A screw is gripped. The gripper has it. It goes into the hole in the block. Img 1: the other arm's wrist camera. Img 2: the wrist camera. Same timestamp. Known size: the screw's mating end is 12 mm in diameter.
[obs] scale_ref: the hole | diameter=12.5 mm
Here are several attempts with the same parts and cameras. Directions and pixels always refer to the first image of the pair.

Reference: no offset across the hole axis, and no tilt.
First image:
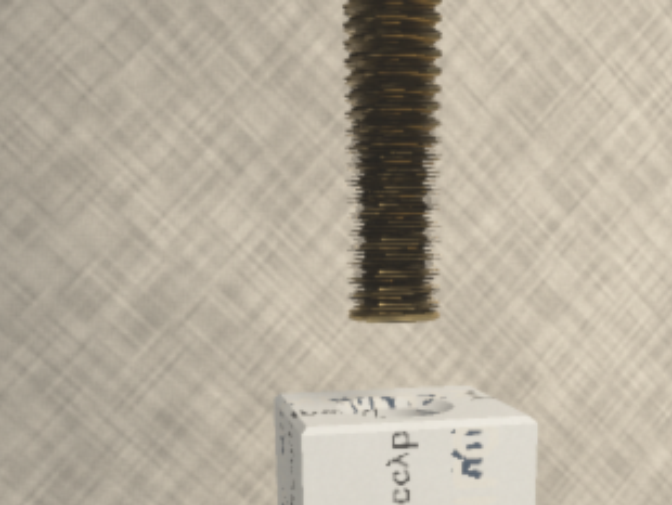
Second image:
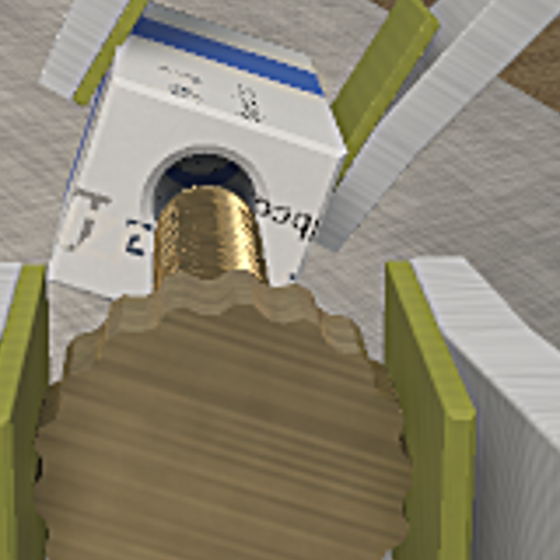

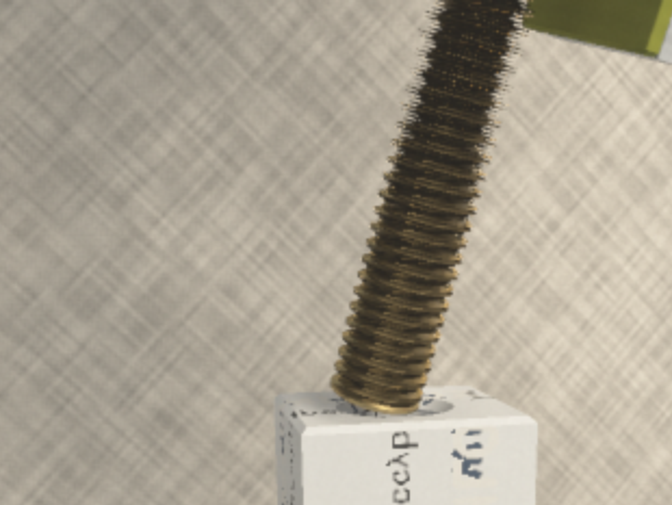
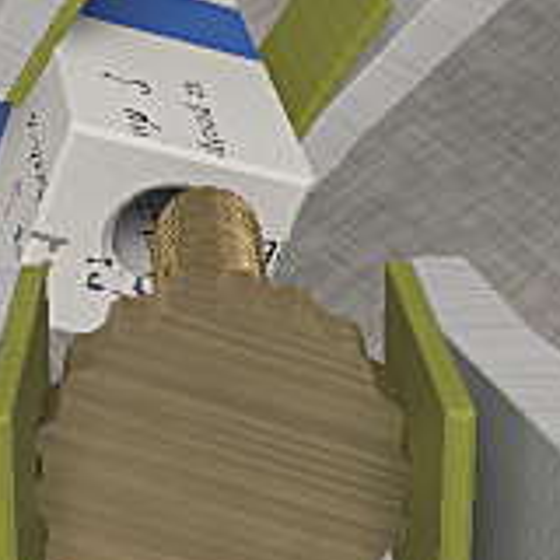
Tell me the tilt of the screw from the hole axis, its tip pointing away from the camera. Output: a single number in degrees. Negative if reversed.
+8
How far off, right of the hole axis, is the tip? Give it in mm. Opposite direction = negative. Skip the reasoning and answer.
-3
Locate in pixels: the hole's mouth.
[394, 406]

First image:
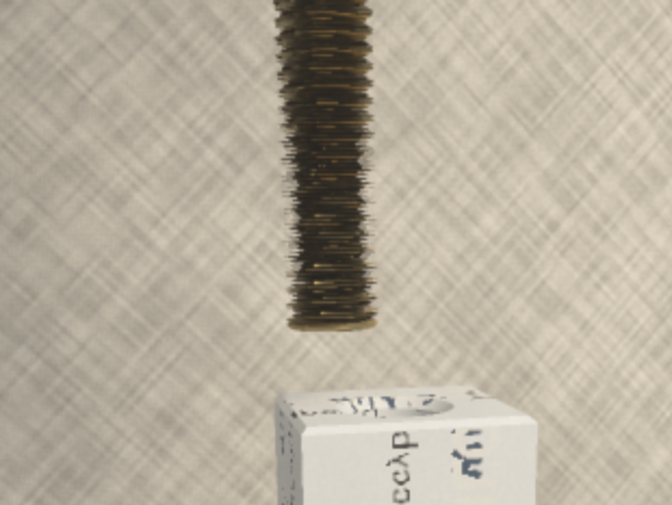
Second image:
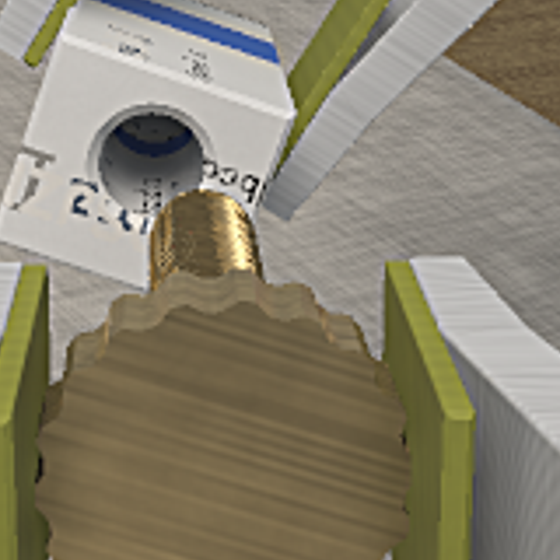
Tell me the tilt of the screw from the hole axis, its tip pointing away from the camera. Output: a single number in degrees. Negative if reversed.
0
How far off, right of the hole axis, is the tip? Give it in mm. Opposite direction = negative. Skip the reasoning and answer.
-8
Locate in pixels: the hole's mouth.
[394, 406]

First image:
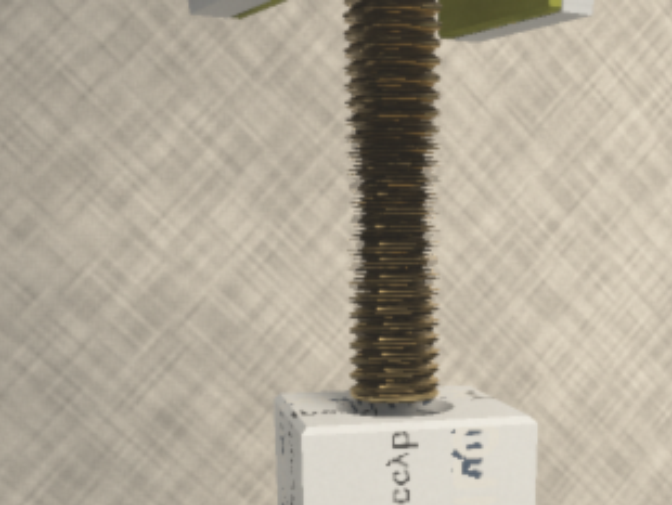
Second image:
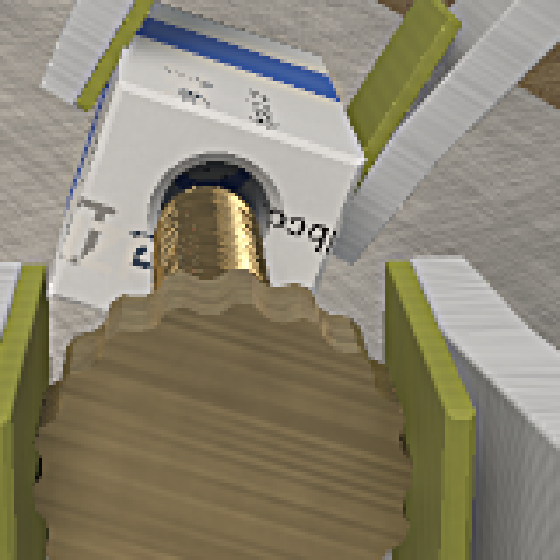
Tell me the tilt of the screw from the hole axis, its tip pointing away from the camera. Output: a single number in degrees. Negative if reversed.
0
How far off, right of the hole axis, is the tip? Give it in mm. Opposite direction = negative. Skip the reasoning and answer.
0
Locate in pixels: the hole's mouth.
[394, 406]

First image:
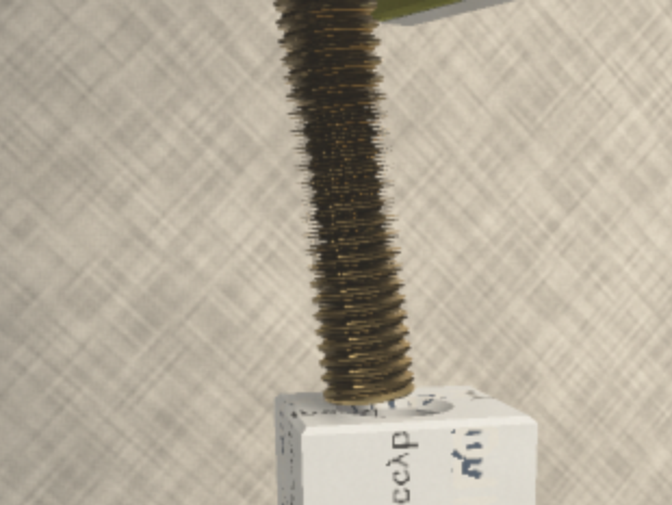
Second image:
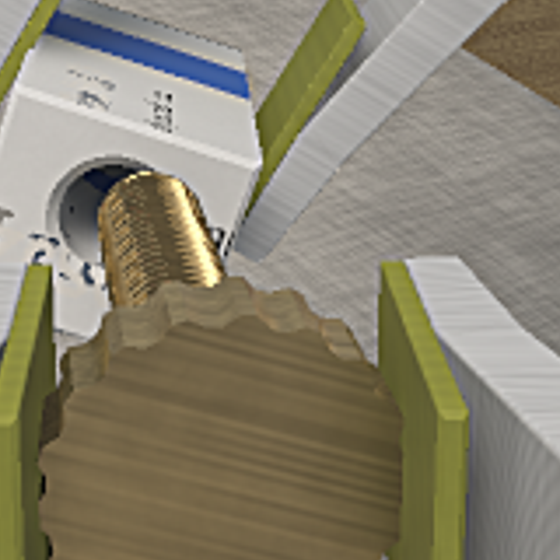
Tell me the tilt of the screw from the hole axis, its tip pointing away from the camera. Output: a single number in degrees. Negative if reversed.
+2
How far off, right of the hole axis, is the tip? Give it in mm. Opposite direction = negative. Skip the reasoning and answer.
-3
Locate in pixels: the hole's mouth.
[394, 406]
